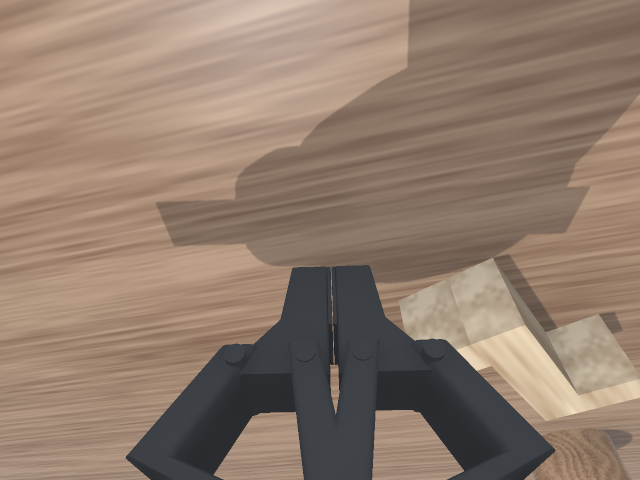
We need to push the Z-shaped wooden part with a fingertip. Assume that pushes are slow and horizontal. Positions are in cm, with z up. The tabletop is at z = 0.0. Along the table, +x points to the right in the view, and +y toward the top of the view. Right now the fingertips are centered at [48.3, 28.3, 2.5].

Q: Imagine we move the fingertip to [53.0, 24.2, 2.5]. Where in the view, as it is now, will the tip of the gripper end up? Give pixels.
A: [457, 361]

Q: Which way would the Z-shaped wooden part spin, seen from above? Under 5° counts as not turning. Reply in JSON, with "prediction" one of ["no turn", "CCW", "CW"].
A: {"prediction": "CCW"}

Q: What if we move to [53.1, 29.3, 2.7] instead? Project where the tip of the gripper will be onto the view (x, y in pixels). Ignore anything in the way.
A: [510, 272]

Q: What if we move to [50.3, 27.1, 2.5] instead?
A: [394, 314]
